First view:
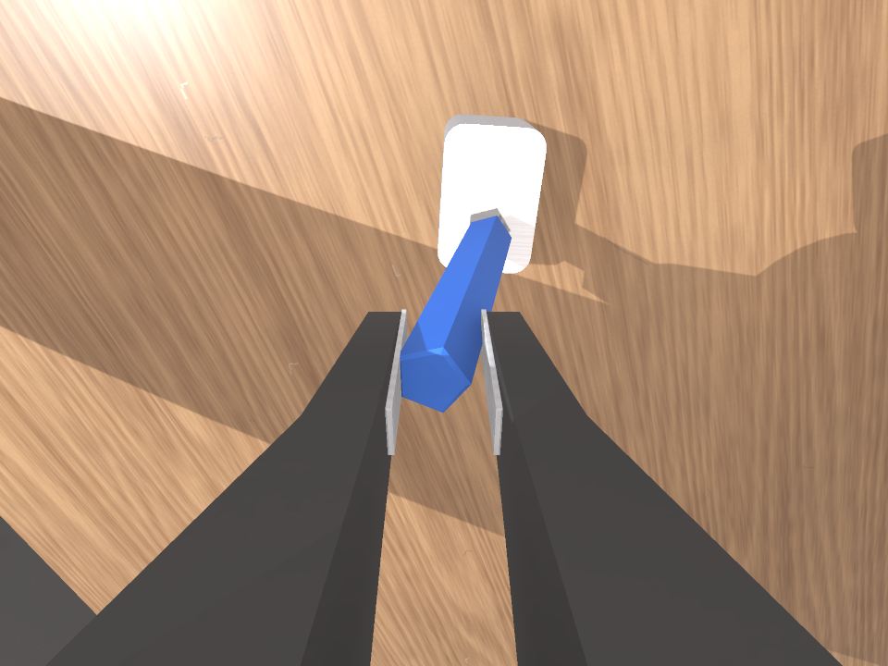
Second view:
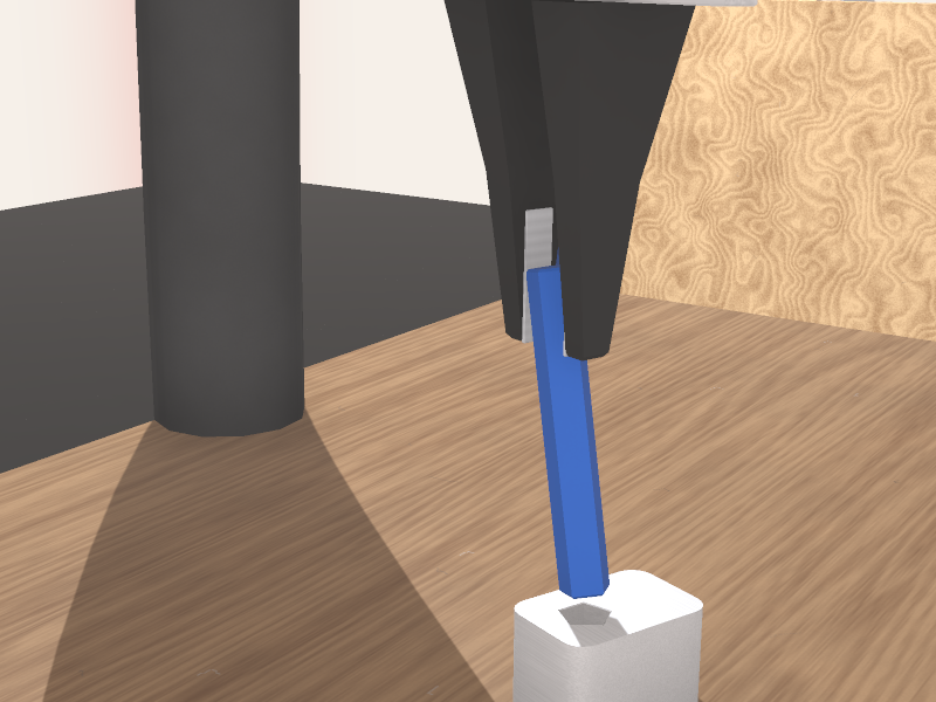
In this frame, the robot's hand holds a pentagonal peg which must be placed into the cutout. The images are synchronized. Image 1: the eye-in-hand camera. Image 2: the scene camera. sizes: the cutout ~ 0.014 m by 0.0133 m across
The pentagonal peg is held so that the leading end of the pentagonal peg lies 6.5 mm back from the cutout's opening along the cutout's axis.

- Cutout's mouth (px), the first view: (487, 229)
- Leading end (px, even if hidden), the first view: (489, 235)
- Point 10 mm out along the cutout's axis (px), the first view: (490, 238)
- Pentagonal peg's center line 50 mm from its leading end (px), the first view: (464, 297)
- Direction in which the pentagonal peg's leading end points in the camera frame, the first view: [0.19, -0.45, 0.87]
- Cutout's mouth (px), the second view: (585, 614)
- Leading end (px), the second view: (585, 592)
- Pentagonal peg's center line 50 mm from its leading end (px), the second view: (566, 408)
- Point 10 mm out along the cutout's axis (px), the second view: (586, 580)
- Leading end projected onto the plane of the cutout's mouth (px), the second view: (585, 614)
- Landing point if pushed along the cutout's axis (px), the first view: (487, 229)

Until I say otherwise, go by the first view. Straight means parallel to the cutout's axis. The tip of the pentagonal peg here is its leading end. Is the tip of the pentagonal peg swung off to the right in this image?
Yes.

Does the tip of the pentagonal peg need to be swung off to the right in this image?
No.

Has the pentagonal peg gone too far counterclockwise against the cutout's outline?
Yes

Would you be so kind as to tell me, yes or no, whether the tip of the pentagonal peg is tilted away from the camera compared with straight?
Yes

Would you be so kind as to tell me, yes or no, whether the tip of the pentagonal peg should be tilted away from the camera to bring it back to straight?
No

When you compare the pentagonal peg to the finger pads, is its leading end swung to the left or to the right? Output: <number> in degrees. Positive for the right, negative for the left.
+11
